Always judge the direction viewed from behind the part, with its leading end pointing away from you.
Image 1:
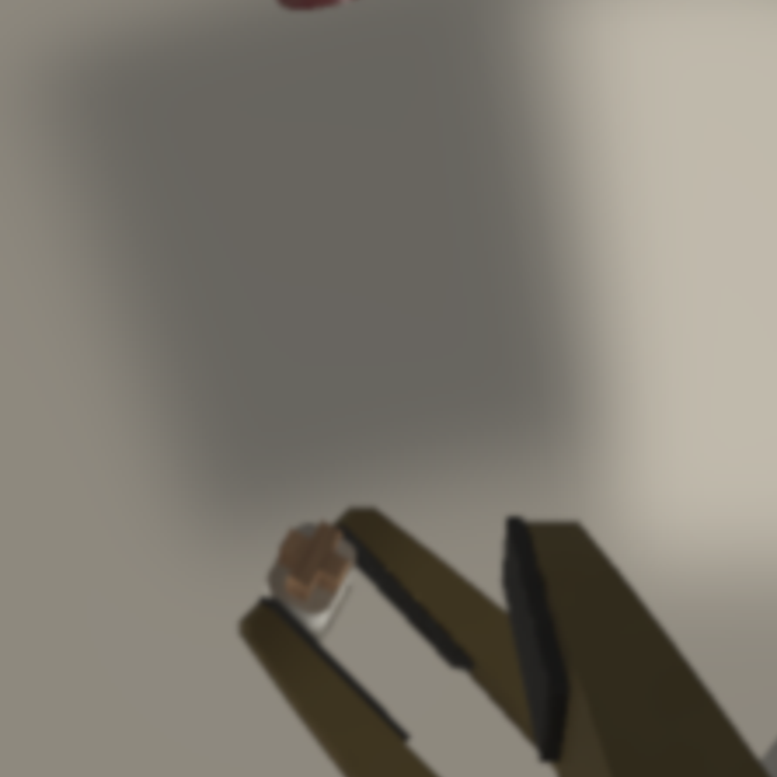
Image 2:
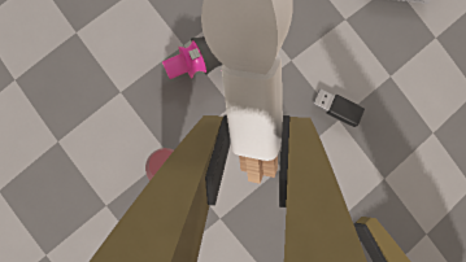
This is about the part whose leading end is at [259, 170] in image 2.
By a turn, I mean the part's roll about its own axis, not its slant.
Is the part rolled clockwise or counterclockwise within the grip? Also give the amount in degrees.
clockwise, 13.7°
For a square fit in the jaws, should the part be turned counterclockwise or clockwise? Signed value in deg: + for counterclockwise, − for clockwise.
13.7
